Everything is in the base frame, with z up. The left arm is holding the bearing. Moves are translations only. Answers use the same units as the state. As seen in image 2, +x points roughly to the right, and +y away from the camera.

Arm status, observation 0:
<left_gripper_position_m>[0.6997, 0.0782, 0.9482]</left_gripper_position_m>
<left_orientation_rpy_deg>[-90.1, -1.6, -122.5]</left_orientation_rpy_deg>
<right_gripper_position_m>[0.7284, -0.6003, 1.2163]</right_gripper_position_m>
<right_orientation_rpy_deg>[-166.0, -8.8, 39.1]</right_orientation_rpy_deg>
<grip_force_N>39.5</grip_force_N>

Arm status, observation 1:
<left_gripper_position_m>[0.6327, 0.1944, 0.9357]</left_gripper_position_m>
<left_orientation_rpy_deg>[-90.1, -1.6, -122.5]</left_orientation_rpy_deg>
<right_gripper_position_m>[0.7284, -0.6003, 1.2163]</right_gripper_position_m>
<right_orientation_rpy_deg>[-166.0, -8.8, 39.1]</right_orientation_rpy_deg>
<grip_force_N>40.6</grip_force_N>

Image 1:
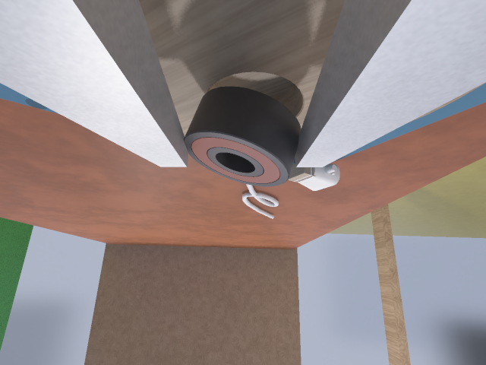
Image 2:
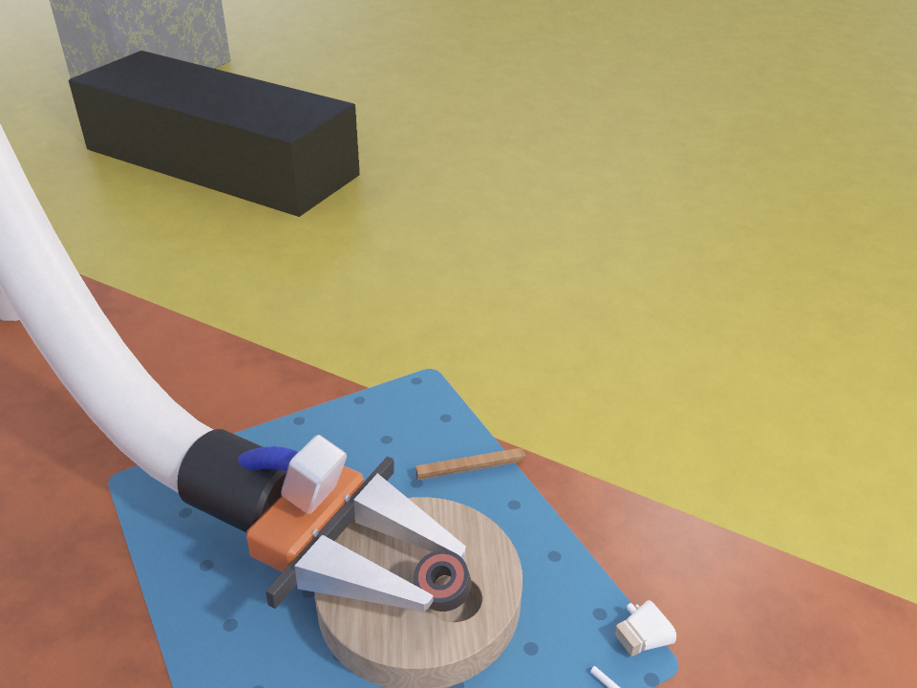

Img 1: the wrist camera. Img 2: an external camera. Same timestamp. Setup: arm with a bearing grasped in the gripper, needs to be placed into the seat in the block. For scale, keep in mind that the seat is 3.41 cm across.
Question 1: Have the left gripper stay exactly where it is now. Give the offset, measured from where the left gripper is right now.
[0.0000, 0.0000, 0.0000]
